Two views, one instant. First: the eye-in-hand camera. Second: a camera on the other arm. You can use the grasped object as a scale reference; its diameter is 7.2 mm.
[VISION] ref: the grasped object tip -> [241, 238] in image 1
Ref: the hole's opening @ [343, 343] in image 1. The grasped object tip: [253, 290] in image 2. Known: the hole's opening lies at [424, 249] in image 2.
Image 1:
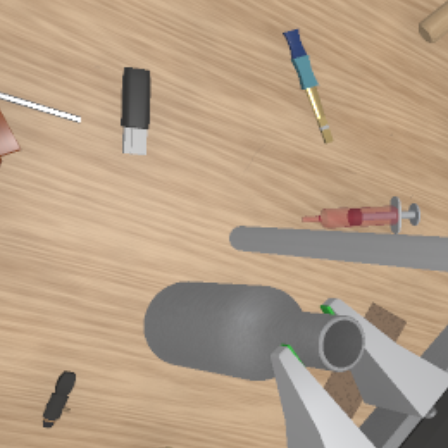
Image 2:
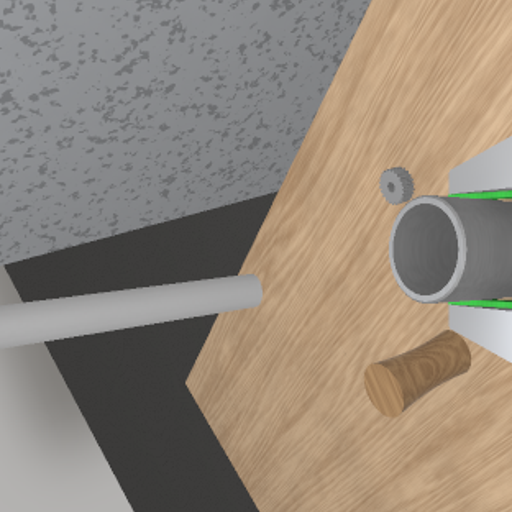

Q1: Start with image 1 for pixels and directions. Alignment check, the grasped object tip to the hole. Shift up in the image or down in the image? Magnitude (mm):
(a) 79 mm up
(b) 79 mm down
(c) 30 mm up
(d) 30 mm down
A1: d

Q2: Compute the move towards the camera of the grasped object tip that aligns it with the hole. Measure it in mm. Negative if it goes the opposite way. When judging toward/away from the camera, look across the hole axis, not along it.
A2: -40

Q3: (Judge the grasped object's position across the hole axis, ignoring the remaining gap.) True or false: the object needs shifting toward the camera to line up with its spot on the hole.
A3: False

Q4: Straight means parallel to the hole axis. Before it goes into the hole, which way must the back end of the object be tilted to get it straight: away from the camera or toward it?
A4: The back end must be tilted 4° away from the camera.

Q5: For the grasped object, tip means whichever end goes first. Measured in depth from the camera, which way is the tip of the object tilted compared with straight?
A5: Away from the camera
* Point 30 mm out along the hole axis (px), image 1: [404, 351]
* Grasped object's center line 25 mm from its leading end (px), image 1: [284, 241]
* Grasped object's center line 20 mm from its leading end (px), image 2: [162, 303]
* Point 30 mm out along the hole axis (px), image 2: [273, 249]
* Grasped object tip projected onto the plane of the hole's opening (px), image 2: [262, 290]
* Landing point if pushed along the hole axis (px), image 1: [237, 238]
